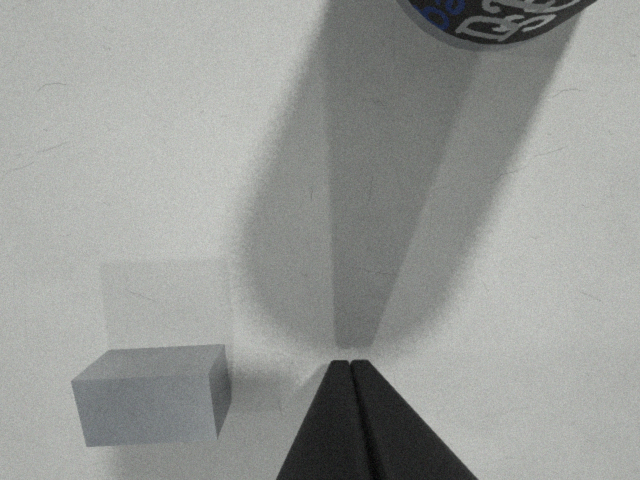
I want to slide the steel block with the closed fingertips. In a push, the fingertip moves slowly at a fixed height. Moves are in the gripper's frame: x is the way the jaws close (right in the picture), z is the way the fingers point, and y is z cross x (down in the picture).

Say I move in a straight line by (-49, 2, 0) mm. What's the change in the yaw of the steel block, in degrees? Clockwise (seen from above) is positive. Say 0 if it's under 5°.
0

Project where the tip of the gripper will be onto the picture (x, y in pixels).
(201, 391)

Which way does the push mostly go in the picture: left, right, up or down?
left

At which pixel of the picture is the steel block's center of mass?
(159, 392)
